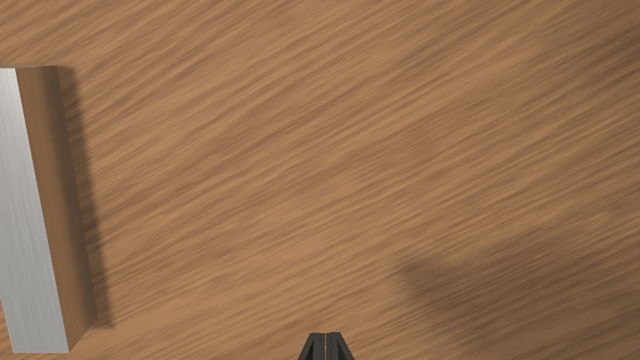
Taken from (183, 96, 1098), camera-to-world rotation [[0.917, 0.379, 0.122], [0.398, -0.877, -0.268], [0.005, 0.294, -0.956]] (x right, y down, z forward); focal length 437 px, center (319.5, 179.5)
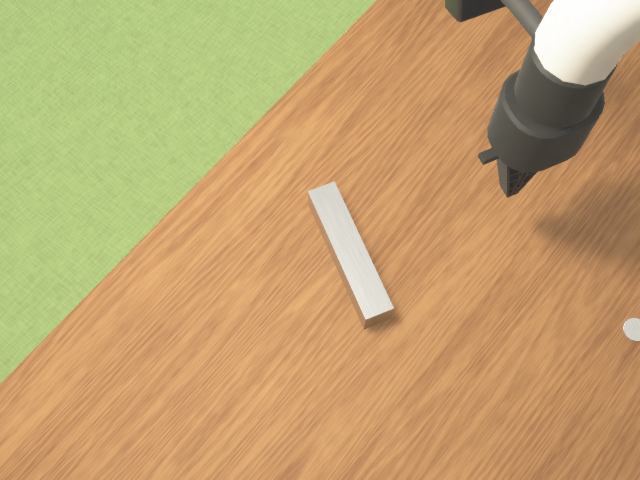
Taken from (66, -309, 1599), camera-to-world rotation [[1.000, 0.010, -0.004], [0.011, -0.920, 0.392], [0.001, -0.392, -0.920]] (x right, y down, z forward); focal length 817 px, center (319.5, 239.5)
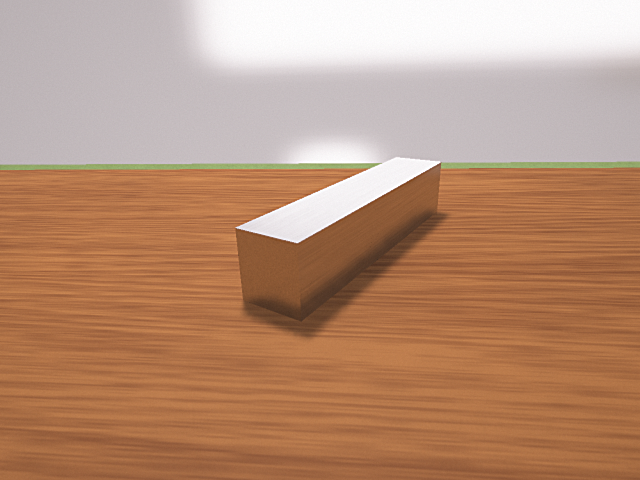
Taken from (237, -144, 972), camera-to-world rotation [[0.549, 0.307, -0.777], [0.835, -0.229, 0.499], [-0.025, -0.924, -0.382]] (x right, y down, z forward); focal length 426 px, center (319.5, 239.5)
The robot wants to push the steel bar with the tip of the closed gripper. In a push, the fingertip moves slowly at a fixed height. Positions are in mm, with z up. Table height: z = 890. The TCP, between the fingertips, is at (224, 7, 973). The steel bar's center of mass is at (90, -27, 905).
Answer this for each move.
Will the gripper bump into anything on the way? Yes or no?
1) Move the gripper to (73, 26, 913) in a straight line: Yes
